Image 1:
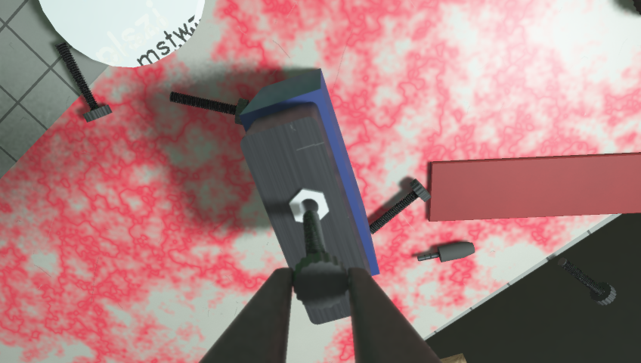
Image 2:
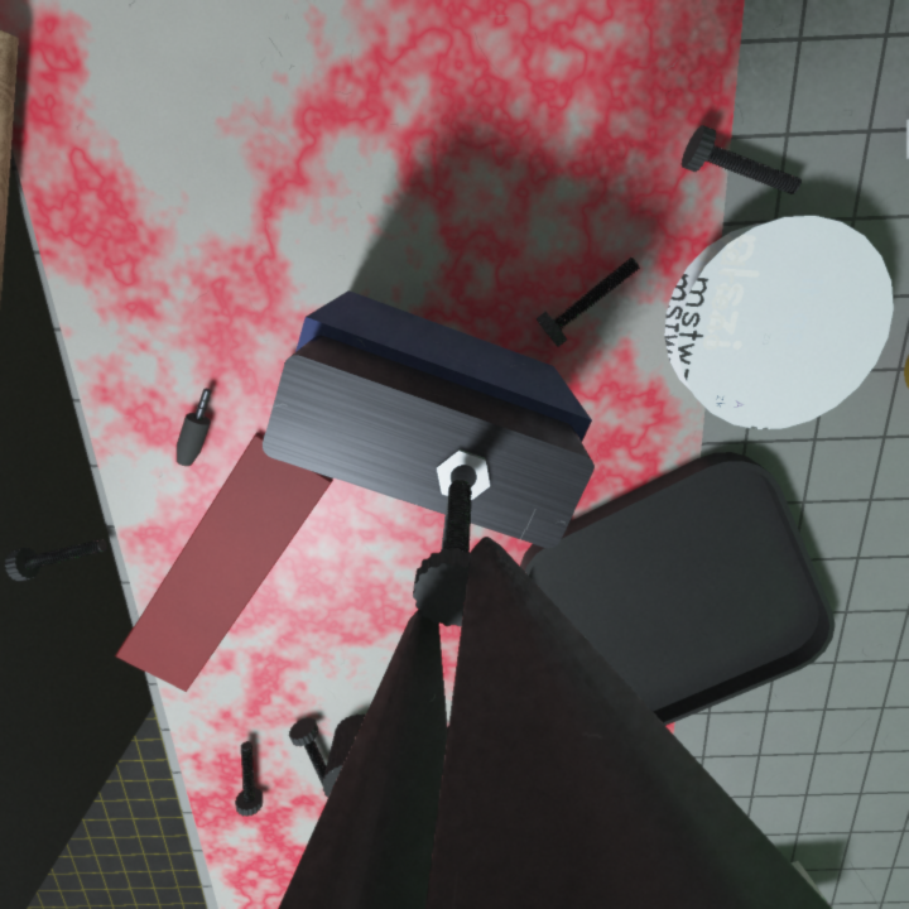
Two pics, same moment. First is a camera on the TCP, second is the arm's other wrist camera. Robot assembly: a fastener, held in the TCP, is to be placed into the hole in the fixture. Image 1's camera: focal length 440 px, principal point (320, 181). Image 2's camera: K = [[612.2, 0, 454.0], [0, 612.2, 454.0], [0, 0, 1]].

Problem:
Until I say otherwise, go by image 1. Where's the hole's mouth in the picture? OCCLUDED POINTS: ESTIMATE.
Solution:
(309, 207)
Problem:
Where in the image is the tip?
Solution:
(310, 217)
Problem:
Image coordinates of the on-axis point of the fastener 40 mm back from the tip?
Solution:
(320, 281)
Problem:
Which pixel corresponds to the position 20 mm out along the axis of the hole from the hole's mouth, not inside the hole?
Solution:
(307, 232)
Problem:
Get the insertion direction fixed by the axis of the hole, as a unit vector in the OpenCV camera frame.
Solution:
[0.00, -0.35, 0.94]
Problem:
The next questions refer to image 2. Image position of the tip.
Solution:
(460, 489)
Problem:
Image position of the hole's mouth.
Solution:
(463, 477)
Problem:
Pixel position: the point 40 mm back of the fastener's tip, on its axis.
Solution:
(452, 589)
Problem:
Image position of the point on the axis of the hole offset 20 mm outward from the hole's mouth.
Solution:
(464, 511)
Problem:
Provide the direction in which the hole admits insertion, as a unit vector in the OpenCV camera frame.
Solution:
[0.00, -0.35, 0.94]
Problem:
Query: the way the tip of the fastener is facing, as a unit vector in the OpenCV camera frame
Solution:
[0.05, -0.41, 0.91]
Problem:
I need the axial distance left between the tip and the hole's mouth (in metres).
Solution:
0.0072 m
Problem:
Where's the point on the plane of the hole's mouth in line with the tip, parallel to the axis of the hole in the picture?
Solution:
(459, 478)
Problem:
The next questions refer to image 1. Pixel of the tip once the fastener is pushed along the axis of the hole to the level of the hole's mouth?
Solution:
(311, 208)
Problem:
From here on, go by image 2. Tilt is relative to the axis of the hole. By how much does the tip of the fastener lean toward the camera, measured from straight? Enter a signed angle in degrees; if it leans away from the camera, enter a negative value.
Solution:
3.9°
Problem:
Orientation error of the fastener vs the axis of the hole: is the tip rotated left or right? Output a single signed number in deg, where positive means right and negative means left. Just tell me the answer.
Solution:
2.7
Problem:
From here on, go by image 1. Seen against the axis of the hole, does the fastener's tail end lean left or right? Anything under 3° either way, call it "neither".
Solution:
Right
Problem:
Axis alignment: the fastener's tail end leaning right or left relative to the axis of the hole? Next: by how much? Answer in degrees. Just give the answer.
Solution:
Right, 4.7°
